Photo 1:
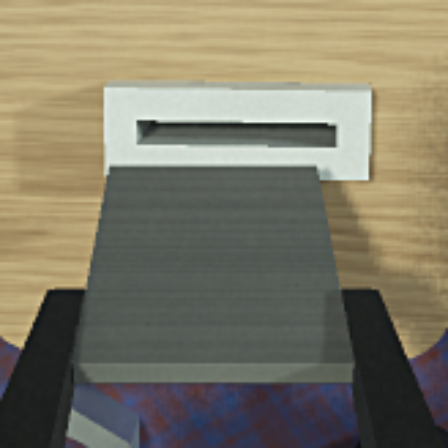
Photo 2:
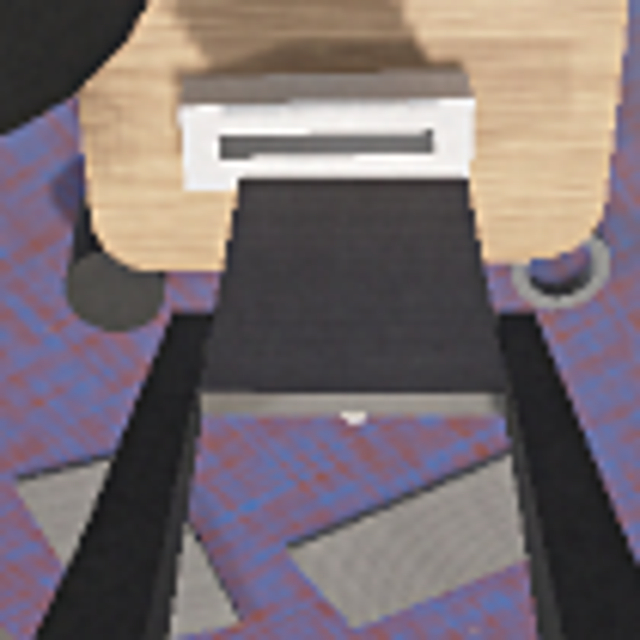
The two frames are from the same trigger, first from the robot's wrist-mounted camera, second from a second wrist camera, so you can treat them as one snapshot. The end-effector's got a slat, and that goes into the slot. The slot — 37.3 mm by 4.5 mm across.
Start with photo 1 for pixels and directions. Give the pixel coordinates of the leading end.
[213, 173]

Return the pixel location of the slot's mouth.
[236, 134]

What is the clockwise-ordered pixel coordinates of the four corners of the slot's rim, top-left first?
[136, 120], [337, 123], [337, 148], [136, 144]

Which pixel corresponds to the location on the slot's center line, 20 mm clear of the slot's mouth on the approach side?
[231, 155]

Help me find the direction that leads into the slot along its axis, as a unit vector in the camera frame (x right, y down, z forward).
[0.06, -0.30, 0.95]

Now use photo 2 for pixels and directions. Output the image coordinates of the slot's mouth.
[328, 144]

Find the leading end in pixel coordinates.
[353, 183]

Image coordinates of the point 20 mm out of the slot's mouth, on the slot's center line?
[333, 210]

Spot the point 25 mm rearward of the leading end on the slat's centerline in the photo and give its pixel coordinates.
[353, 250]

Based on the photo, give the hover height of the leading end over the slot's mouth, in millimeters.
18.0 mm

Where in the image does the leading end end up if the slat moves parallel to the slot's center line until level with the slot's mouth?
[346, 125]

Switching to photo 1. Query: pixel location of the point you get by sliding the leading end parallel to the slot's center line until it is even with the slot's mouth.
[219, 153]

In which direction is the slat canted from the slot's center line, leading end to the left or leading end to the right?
Left

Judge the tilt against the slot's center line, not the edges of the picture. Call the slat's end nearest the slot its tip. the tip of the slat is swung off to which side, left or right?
left

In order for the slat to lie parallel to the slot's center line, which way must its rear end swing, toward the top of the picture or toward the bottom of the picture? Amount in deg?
Up, 10 degrees

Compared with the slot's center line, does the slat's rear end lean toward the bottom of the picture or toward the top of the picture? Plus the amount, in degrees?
Down, 10 degrees

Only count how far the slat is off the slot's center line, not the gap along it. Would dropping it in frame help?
No

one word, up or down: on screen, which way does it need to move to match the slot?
up
